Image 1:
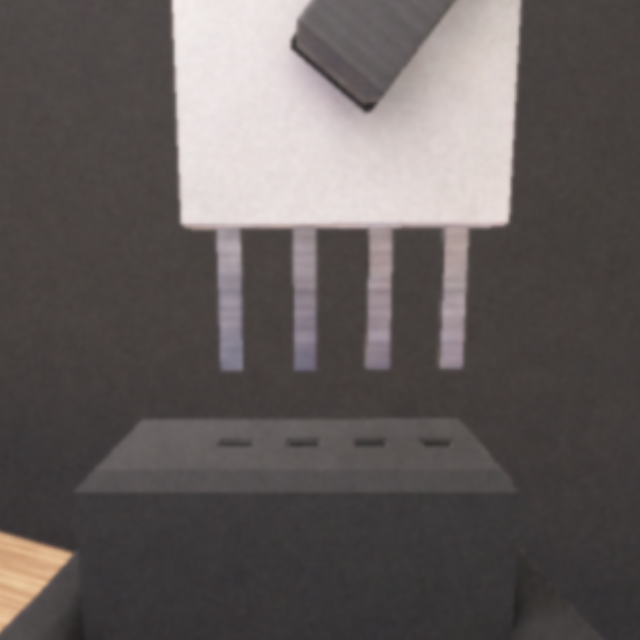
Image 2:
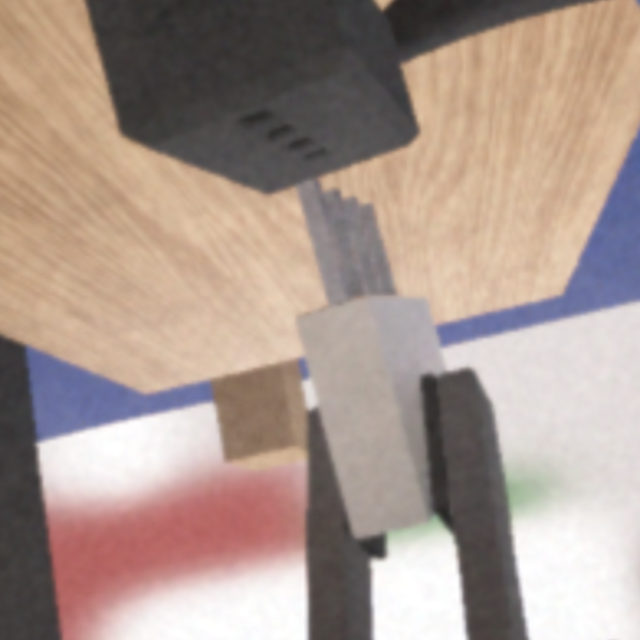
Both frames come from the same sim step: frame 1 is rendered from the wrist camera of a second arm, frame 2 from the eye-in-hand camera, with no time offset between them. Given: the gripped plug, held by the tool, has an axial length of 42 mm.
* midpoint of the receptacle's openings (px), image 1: [337, 441]
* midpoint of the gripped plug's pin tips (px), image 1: [341, 367]
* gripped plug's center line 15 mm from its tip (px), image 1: [342, 228]
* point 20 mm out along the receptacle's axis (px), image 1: [338, 270]
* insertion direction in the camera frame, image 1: [0.01, 0.97, 0.24]
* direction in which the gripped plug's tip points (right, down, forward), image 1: [0.01, 0.97, 0.24]
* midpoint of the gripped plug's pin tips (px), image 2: [338, 195]
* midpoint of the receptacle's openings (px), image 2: [288, 139]
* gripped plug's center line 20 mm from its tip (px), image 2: [378, 340]
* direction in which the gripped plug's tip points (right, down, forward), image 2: [-0.26, -0.96, 0.04]
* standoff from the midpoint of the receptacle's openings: 10 mm
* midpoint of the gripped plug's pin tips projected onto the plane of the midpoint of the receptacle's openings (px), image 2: [319, 127]
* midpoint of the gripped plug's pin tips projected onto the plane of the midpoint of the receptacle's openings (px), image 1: [340, 451]
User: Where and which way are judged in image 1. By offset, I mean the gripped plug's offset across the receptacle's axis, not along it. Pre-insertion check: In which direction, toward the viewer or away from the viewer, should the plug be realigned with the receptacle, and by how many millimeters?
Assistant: Away from the viewer, 5 mm
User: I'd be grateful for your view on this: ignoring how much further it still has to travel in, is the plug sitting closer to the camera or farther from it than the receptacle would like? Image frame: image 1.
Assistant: closer
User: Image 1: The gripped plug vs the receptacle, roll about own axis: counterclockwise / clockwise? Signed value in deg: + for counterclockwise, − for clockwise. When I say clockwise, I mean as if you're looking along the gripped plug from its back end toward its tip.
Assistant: 2
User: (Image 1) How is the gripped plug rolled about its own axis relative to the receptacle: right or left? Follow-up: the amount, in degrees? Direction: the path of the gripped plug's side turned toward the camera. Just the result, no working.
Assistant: right, 2°
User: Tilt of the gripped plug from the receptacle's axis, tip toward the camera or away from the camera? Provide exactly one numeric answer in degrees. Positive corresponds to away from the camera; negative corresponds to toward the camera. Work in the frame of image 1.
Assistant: 0
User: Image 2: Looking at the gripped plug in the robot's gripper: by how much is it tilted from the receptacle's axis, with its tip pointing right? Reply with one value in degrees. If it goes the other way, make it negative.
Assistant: 0
